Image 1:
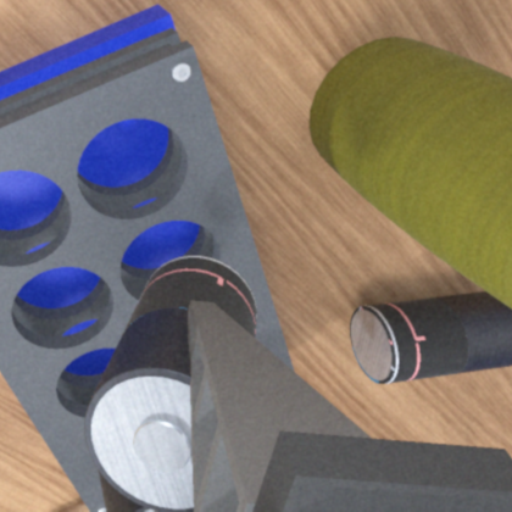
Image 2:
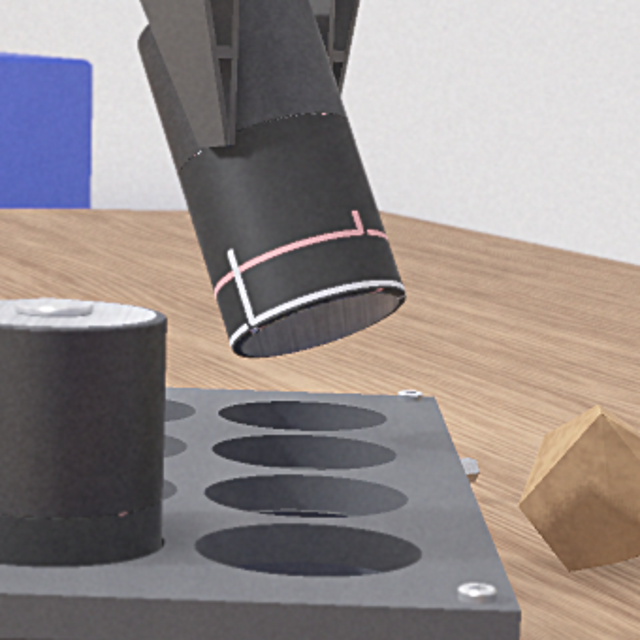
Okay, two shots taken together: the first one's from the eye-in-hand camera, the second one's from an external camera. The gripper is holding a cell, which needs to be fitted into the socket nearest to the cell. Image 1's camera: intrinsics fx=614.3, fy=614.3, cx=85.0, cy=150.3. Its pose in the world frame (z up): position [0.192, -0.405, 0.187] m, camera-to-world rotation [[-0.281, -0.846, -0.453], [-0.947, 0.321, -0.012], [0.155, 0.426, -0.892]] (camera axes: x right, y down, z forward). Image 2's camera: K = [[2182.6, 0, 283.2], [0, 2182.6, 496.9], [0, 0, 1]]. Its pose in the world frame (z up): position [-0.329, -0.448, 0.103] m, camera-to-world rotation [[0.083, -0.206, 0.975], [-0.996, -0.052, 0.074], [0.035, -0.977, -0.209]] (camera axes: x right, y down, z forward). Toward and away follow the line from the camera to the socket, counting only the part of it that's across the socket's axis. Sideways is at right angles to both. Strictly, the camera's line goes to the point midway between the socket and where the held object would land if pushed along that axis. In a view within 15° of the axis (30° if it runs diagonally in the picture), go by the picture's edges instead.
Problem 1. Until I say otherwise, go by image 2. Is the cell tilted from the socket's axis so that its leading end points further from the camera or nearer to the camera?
Nearer
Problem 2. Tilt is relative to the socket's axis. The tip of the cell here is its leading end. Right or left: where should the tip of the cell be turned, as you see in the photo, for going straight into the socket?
left
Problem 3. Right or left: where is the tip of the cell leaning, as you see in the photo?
right
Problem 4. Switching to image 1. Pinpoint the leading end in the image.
(198, 307)
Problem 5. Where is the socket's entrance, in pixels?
(170, 264)
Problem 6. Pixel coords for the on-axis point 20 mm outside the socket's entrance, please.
(189, 304)
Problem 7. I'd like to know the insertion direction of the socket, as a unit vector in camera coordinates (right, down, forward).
[-0.16, -0.43, 0.89]
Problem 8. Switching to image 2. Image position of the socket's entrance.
(304, 451)
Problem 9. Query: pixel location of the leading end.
(320, 325)
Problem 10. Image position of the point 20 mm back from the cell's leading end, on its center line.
(287, 223)
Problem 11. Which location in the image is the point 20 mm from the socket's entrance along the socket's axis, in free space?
(308, 342)
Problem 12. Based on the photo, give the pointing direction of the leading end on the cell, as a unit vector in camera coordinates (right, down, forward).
[0.30, 0.94, -0.16]
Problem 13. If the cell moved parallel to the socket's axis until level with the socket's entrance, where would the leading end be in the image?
(315, 451)
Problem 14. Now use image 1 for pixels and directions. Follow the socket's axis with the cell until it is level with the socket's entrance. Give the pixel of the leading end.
(176, 261)
